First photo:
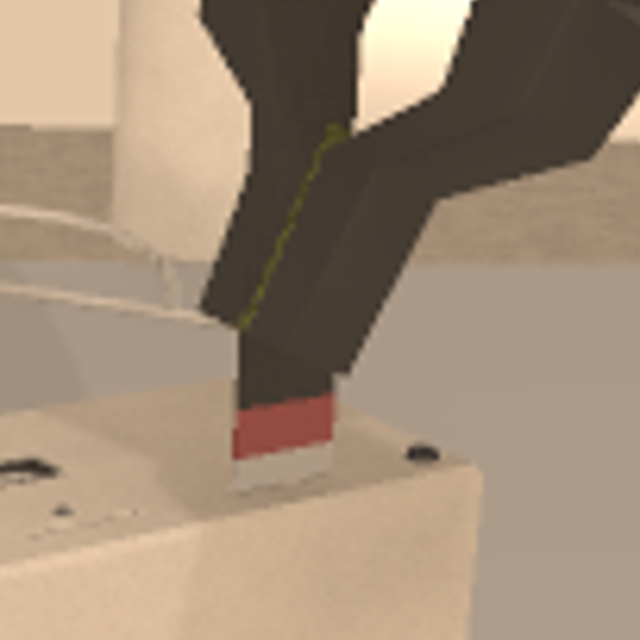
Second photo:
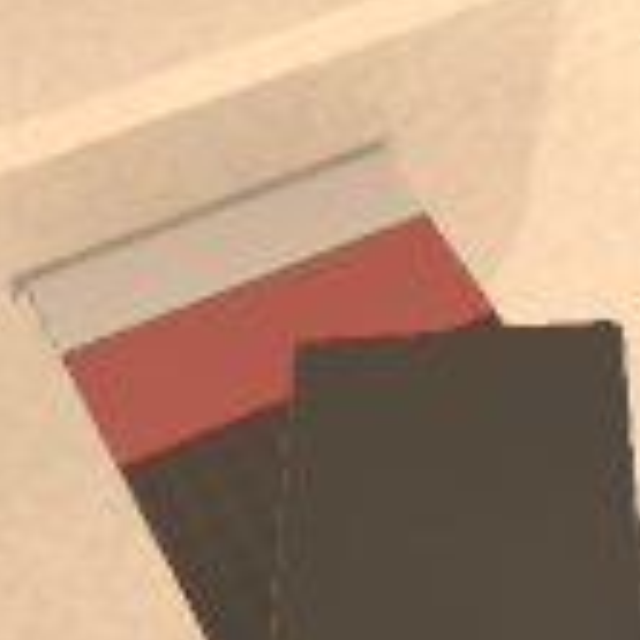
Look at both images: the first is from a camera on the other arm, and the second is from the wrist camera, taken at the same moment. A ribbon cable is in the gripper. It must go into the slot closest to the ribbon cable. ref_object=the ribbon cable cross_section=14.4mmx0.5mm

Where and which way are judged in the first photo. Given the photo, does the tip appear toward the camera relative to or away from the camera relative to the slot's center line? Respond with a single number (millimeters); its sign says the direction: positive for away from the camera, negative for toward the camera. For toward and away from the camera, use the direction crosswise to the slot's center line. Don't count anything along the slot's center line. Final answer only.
0
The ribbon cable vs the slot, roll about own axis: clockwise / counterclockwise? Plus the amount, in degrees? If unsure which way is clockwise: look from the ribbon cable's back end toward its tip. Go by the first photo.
0°
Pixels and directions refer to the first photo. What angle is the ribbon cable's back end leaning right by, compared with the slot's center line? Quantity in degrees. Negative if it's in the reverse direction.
0
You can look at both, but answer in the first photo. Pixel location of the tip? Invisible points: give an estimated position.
x=281, y=481
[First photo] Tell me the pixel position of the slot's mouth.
x=280, y=482
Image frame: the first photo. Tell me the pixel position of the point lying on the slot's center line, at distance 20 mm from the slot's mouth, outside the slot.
x=291, y=320
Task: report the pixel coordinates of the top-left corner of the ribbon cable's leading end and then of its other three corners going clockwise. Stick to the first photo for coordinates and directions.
x=230, y=491, x=327, y=471, x=329, y=472, x=233, y=492
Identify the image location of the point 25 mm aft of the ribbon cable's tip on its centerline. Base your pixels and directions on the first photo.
x=294, y=276
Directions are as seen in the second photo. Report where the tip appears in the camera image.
x=210, y=220
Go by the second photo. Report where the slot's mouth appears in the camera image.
x=208, y=218
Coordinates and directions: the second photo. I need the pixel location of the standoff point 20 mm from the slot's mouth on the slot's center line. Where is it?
x=432, y=585
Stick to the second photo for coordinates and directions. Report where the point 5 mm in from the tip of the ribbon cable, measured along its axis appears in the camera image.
x=260, y=302
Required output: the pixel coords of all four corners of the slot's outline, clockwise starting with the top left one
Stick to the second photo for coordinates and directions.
x=16, y=280, x=386, y=142, x=388, y=161, x=20, y=299
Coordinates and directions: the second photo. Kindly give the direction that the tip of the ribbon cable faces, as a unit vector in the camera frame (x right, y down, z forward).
[-0.52, -0.52, 0.68]
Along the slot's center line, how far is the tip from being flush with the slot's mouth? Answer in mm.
0 mm
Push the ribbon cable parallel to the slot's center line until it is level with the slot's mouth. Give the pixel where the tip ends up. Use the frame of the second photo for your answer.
x=208, y=217
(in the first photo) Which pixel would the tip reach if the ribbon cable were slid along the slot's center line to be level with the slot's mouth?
x=281, y=483
